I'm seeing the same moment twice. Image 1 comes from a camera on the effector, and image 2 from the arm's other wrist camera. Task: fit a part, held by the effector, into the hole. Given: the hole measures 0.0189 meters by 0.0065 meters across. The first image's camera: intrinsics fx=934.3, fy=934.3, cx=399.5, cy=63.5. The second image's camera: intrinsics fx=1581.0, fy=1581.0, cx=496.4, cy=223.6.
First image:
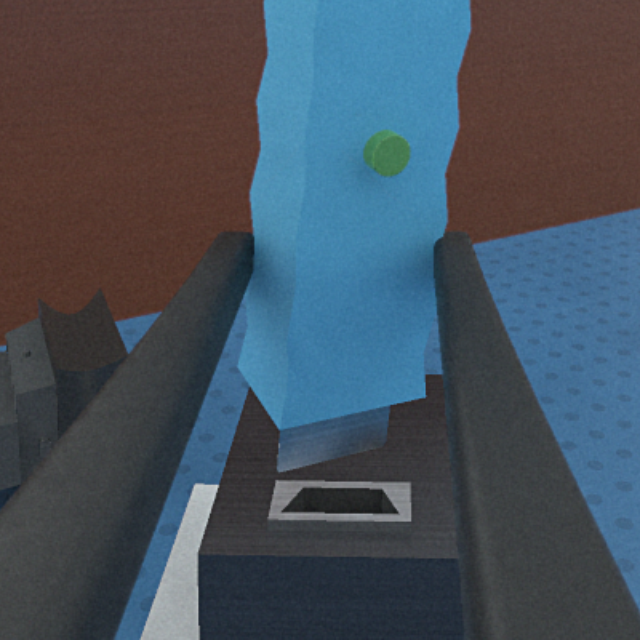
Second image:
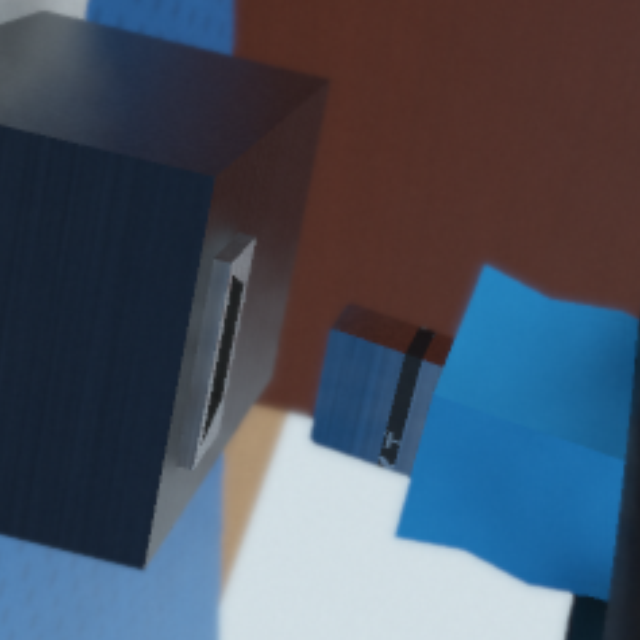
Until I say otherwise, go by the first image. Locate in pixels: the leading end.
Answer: [324, 448]
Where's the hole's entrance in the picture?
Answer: [341, 500]
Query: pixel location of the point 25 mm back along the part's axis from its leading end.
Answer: [338, 300]
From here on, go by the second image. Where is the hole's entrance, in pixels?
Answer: [224, 352]
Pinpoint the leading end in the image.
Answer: [329, 364]
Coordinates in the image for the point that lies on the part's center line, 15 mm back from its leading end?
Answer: [471, 414]
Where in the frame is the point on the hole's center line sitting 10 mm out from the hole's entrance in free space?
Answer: [320, 375]
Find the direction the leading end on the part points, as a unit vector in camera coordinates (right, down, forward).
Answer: [-0.94, -0.32, 0.05]
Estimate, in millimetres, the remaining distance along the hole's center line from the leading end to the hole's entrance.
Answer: 11.0 mm
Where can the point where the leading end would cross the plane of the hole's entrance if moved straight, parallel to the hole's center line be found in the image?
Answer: [221, 338]
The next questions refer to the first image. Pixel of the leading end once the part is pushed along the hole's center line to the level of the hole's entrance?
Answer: [323, 512]
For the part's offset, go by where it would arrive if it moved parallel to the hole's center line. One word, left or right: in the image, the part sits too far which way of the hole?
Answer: left
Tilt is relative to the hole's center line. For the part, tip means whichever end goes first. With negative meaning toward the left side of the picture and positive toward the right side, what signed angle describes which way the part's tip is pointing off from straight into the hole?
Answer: -5°
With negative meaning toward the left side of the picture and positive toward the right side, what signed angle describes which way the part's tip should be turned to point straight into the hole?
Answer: +5°
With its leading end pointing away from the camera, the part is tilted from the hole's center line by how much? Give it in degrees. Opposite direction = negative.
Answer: +3
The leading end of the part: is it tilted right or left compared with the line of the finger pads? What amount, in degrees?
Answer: 6° left
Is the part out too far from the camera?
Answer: No
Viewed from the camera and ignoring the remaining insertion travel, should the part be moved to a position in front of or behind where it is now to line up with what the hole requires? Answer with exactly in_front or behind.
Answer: behind
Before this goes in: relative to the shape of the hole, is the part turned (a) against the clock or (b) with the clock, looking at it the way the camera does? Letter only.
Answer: a
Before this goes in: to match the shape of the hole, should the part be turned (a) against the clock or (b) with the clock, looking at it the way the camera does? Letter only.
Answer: b
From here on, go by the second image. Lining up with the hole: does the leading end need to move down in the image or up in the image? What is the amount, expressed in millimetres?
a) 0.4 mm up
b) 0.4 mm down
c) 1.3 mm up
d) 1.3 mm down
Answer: d
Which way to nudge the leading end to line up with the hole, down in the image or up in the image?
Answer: Down
